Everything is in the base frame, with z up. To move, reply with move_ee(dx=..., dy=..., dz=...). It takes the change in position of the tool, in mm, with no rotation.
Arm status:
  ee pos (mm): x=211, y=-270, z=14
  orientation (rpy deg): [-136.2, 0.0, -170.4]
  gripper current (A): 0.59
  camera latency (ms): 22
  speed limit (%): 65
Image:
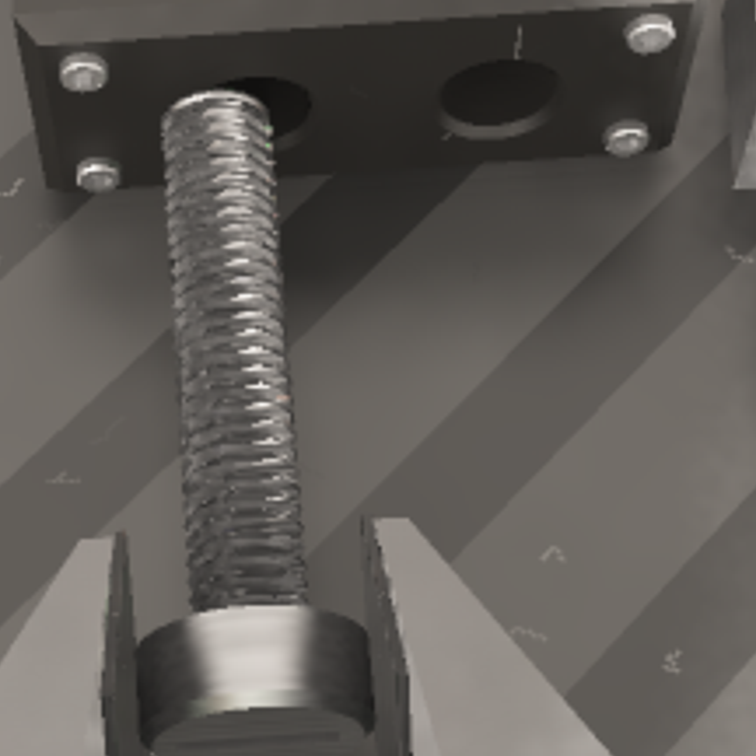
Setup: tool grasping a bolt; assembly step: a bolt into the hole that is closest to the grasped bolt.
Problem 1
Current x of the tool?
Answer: 211
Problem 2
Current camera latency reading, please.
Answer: 22 ms
